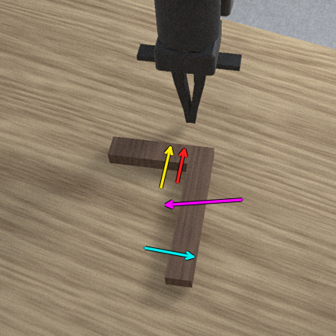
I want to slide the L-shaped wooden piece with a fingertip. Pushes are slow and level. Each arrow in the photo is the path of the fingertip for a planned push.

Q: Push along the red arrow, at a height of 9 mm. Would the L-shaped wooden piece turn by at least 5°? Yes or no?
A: No

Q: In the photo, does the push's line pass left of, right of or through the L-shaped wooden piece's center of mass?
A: Through it

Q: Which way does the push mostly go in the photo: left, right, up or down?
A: up
